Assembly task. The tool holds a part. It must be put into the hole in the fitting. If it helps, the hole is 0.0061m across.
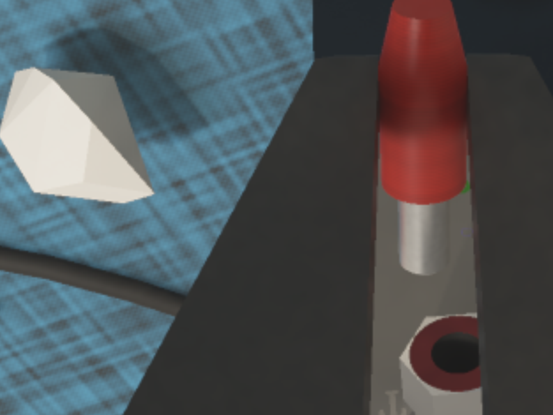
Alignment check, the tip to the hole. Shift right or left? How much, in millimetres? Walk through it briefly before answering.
Tip at [424, 264], hole at [458, 352]
Gap along the axis ≈ 13.5 mm
Pushed straight in, it lands at [430, 348]
Its miss has a component of 27.4 px left
Scale that way ≈ 8.9 px/mm
Offset = 27.4 / 8.9 = 3.1 mm
=> right, 3.1 mm
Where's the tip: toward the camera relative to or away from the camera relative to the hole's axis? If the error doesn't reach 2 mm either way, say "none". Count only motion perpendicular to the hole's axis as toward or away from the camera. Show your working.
Tip at [424, 264], hole at [458, 352]
Gap along the axis ≈ 13.5 mm
Pushed straight in, it lands at [430, 348]
Its miss has a component of 6.6 px away from the camera
Scale that way ≈ 6.83 px/mm
Offset = 6.6 / 6.83 = 1.0 mm
=> none
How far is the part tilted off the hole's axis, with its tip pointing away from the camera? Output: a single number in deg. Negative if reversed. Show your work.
If it were straight, the part would be seen about 44° from end-on
It's seen about 52° from end-on
Its tail end leans 52 - 44 = 8° away from the camera, so its tip points toward the camera
=> -8
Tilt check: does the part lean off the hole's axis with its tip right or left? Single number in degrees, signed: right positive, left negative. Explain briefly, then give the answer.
Tip at [424, 264]
30 mm back along its center line: [422, 18]
If it were straight, that would be at [409, 42]
The difference has a component of 14.1 px right
At about 10.44 px/mm, that's 14.1 / 10.44 = 1.4 mm
Its tail end leans asin(1.4 / 30) = 3° that way, so its tip points left
=> -3
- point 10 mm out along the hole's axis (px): [455, 291]
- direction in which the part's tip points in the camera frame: [-0.01, 0.86, 0.50]
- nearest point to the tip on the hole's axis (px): [453, 269]
